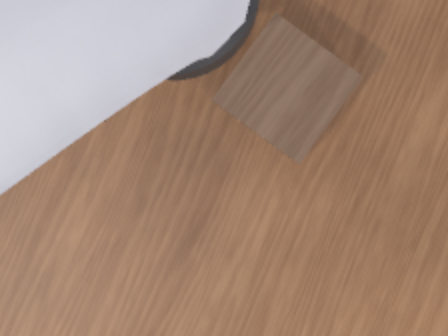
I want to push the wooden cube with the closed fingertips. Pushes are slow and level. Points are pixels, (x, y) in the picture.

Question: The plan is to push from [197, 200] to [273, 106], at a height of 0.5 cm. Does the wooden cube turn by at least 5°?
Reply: No.
